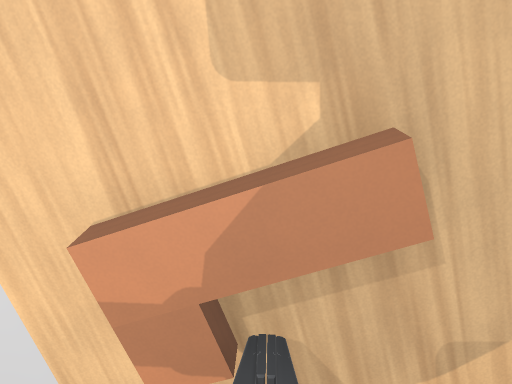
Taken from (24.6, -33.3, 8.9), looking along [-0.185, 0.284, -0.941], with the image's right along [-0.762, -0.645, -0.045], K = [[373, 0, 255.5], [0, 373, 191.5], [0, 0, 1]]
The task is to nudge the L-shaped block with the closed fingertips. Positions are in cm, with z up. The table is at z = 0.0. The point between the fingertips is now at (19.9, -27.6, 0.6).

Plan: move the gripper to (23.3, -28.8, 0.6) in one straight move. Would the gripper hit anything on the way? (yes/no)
yes
